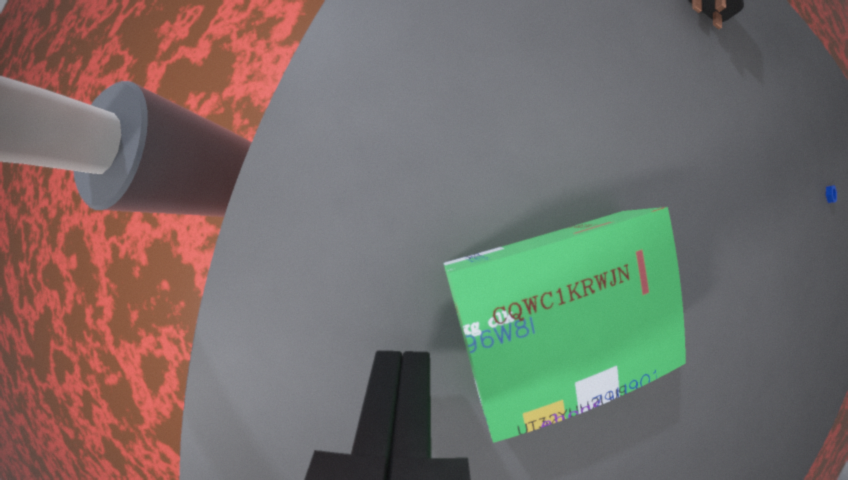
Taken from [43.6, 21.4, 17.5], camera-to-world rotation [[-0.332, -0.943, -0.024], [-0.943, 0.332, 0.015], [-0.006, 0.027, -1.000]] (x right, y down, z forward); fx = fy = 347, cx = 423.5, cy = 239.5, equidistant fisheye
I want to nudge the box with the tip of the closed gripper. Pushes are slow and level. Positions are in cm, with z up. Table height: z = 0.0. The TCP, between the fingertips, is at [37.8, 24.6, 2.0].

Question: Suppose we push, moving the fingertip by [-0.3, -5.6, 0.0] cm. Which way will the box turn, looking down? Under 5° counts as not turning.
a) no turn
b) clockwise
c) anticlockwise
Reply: a

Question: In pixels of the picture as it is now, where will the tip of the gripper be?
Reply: [516, 336]

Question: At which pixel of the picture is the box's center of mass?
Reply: [572, 317]

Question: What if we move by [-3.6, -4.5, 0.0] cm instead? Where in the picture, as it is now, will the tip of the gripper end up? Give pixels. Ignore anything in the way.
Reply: [513, 399]
